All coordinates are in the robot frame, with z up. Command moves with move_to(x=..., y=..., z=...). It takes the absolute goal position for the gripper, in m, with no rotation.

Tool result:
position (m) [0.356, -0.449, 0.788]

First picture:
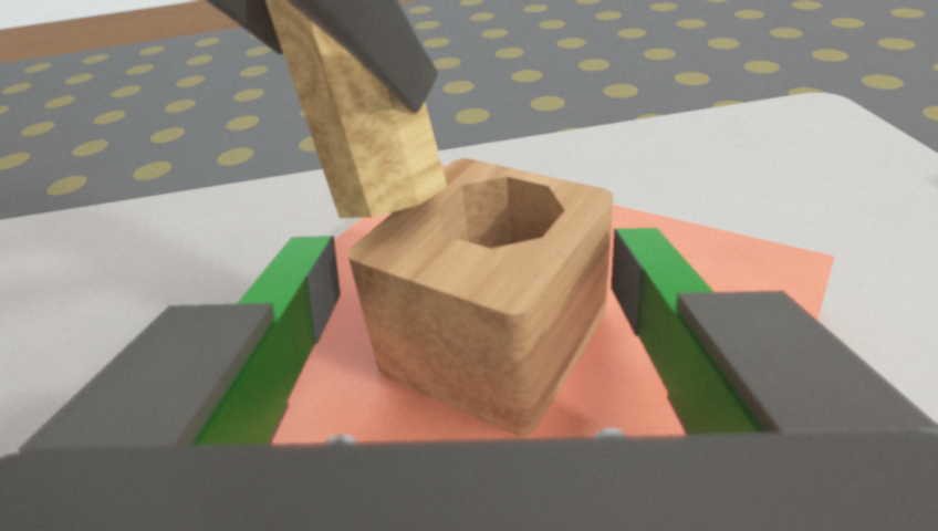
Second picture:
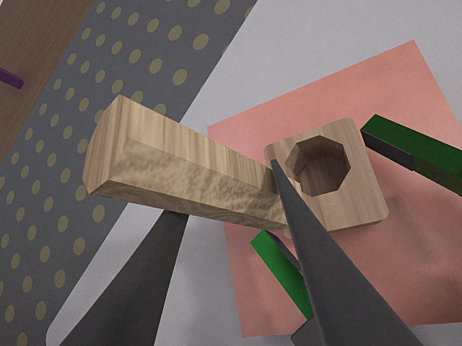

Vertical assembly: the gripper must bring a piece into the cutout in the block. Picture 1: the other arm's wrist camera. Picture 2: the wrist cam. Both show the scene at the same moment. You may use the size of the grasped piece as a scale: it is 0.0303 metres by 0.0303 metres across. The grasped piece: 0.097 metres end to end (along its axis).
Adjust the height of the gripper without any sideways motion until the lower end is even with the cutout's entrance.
move_to(x=0.356, y=-0.449, z=0.780)
